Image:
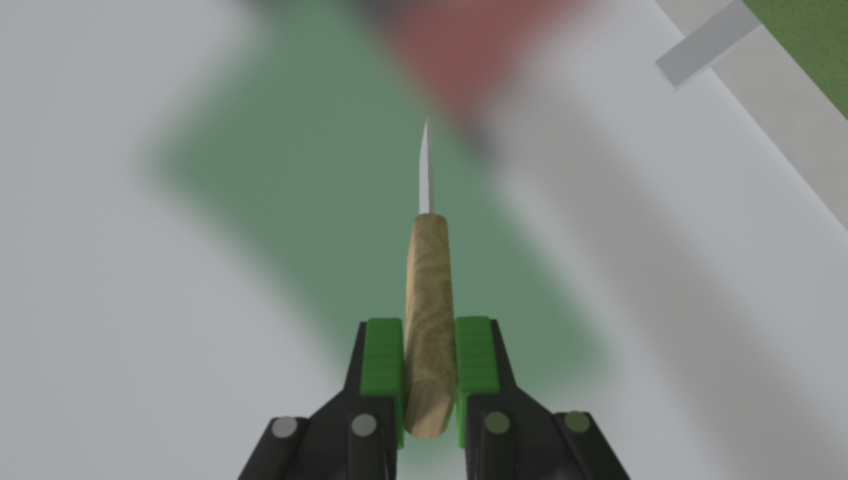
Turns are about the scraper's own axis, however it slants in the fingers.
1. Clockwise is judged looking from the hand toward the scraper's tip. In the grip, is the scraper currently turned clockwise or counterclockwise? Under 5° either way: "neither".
Clockwise
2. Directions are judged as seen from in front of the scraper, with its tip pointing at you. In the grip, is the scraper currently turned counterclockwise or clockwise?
Counterclockwise
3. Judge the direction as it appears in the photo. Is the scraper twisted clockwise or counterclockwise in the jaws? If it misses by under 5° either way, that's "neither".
Clockwise
